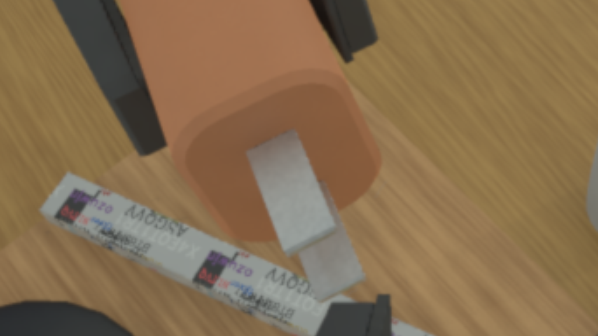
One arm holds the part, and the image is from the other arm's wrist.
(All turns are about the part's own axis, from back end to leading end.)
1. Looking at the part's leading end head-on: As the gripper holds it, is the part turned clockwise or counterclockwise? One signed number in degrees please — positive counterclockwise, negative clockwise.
4

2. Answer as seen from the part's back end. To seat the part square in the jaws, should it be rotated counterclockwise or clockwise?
Counterclockwise
